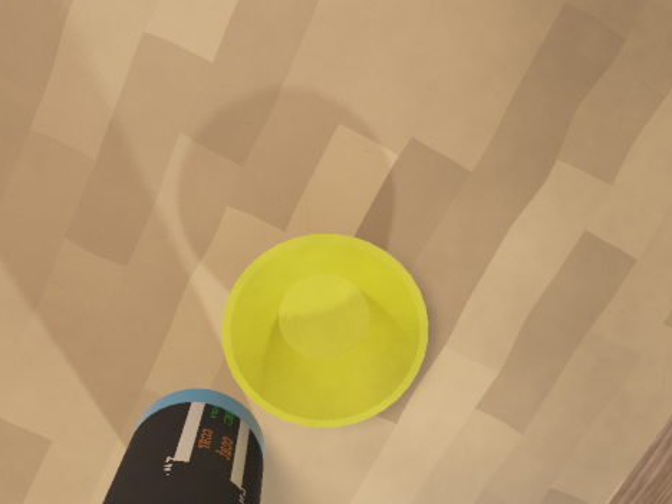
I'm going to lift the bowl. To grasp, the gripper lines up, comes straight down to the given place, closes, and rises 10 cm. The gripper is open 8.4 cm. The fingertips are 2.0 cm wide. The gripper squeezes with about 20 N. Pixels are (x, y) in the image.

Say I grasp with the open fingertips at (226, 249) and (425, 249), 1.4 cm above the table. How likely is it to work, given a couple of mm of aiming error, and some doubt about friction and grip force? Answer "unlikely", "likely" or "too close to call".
too close to call
